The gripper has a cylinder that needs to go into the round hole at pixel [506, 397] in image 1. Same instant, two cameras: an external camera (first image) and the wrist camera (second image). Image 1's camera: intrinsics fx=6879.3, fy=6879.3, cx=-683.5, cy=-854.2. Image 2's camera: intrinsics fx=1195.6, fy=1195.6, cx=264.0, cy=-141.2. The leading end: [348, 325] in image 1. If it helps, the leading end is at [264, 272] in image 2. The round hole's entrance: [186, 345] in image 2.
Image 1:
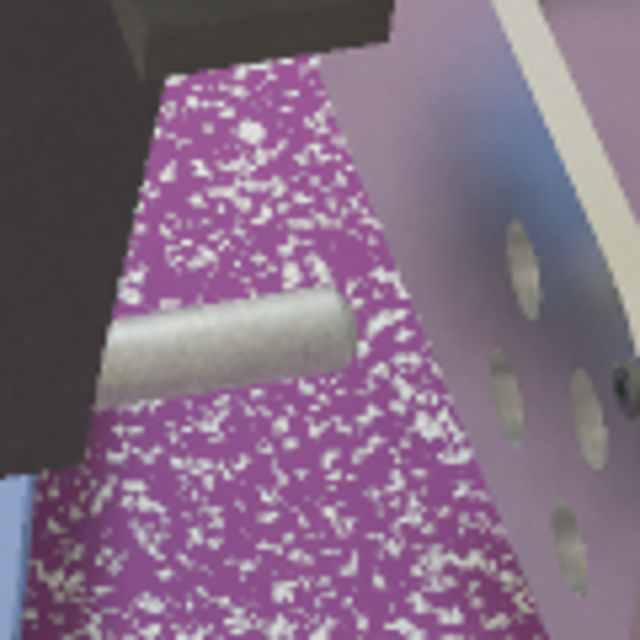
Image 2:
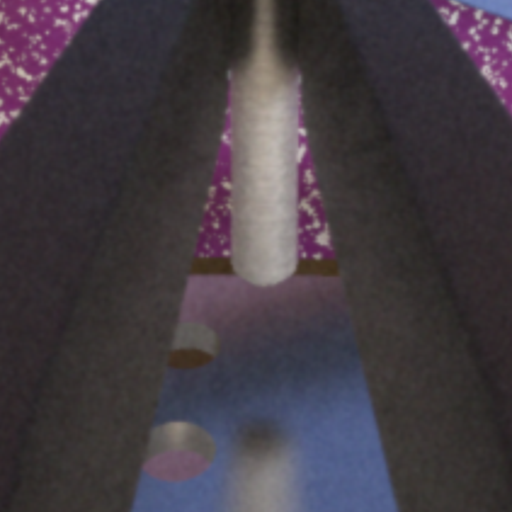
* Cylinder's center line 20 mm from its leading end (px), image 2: [264, 123]
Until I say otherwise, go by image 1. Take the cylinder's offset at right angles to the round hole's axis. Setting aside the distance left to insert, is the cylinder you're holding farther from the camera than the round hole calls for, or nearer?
Farther
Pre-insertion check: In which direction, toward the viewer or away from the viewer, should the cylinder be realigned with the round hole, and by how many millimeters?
Toward the viewer, 4.5 mm
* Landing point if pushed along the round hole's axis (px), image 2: [263, 356]
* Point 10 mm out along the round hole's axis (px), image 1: [398, 415]
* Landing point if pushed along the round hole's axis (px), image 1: [474, 304]
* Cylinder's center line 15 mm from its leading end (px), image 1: [188, 351]
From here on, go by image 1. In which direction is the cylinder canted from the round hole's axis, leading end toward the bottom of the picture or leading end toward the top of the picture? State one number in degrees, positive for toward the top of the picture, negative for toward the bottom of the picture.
0
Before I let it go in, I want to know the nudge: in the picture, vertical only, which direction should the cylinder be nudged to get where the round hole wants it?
Down
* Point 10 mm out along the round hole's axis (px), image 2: [185, 275]
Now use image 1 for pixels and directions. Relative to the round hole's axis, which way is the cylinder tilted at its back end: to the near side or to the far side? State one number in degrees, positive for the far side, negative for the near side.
-1
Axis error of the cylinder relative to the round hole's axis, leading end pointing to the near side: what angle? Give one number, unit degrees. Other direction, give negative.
-1
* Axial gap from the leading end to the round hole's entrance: 11.8 mm
